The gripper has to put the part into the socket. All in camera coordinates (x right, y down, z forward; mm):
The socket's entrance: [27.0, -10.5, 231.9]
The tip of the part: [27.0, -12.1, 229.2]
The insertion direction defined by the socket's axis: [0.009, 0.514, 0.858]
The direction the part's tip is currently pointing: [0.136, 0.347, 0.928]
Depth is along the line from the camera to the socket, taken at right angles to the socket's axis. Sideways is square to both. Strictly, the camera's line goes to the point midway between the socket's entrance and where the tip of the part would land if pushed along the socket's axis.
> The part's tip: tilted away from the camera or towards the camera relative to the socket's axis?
away
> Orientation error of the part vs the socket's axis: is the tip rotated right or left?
right
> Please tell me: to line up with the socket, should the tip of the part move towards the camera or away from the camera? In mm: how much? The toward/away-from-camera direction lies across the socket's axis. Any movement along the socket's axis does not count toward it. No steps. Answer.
0.0 mm
